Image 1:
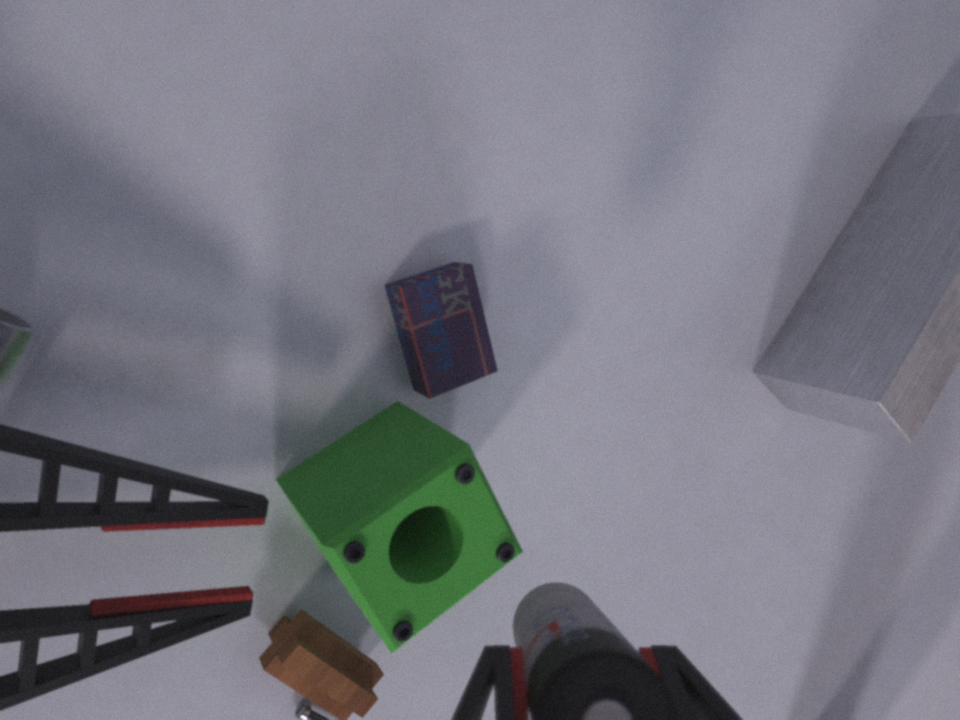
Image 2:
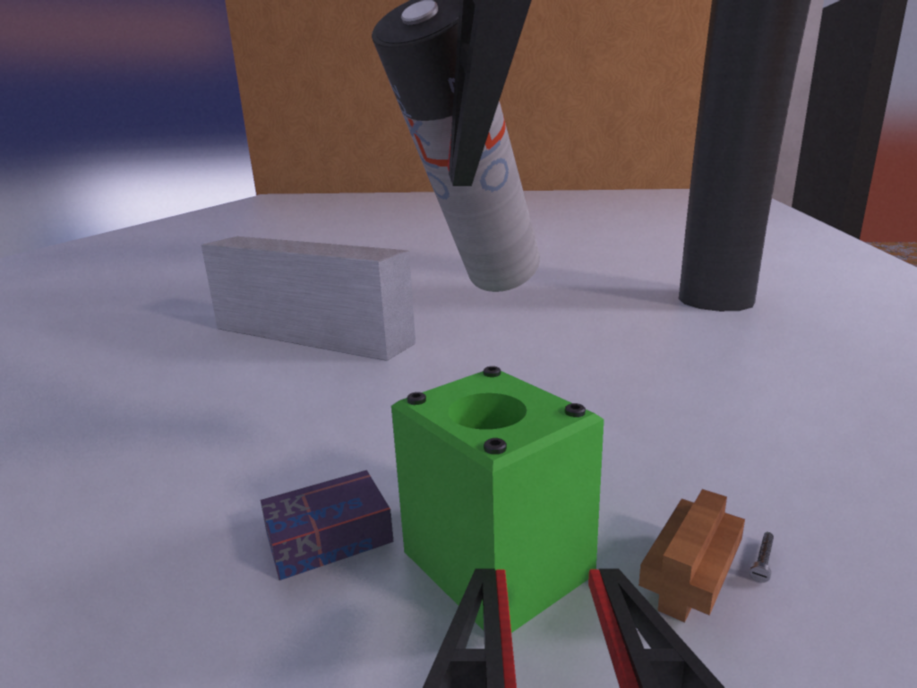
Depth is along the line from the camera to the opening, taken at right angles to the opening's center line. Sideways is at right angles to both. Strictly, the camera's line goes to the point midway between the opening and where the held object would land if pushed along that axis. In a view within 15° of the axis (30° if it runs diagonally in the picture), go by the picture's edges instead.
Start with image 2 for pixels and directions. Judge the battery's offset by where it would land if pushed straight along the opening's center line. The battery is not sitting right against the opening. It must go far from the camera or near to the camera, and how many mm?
Near to the camera, by 19 mm.
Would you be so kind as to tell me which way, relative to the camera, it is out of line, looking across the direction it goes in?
Away from the camera
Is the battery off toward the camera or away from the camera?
away from the camera
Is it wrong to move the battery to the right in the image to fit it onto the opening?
Yes
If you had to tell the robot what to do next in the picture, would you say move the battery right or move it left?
I'd say move it left.
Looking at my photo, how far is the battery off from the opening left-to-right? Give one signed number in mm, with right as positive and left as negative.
+5 mm
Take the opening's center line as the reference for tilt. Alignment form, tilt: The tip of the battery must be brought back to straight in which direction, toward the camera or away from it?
The tip must be brought back 31.1° toward the camera.
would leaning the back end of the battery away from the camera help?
yes
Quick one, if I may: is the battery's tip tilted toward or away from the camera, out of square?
Away
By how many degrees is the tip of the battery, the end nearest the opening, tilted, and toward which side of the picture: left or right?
13.3° to the right
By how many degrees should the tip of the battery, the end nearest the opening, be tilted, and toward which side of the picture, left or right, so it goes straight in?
13.3° to the left
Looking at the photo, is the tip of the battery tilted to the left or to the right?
To the right.
